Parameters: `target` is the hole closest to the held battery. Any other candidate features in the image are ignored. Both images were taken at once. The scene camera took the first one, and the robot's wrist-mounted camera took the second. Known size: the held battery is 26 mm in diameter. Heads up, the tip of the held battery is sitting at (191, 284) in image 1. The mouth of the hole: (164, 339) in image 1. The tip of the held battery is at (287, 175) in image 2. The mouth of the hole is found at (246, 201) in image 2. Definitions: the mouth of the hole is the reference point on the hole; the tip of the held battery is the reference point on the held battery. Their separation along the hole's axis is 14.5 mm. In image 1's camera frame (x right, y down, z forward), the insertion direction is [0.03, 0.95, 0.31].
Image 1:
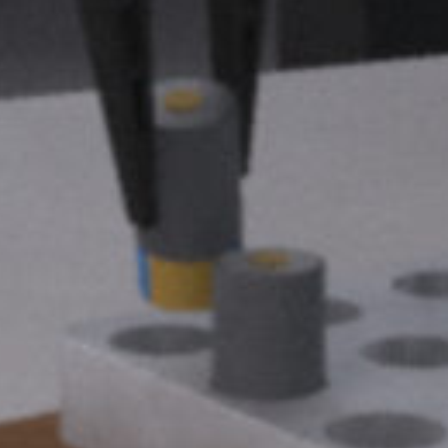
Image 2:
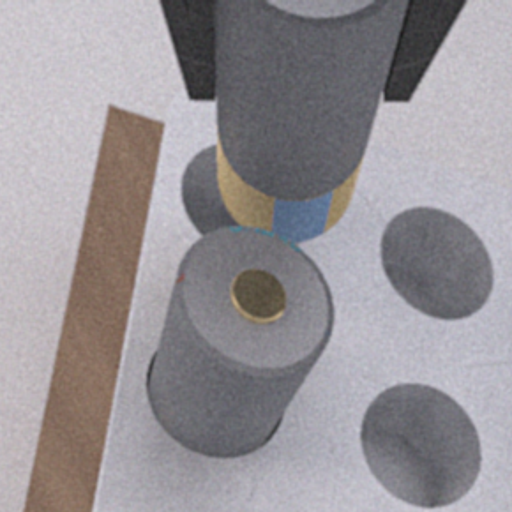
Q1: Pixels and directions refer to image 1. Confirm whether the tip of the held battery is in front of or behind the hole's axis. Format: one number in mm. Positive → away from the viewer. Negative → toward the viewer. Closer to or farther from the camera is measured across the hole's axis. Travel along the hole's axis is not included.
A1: -1.6
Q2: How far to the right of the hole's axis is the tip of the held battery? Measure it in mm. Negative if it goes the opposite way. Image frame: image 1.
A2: 6.9
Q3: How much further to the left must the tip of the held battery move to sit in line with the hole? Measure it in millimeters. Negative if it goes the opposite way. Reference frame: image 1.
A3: 6.9
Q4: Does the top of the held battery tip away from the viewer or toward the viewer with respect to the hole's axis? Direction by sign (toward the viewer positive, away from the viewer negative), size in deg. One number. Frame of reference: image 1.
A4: 17
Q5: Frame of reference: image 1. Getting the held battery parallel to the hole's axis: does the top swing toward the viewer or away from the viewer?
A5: away
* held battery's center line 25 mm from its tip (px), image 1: (187, 195)
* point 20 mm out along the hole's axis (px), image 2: (274, 119)
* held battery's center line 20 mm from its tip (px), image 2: (296, 99)
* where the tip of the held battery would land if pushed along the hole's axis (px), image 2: (265, 229)
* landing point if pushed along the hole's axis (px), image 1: (192, 341)
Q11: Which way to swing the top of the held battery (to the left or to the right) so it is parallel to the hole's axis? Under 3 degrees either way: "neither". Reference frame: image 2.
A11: right
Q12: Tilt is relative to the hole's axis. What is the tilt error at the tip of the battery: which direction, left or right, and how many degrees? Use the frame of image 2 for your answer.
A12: Right, 9°
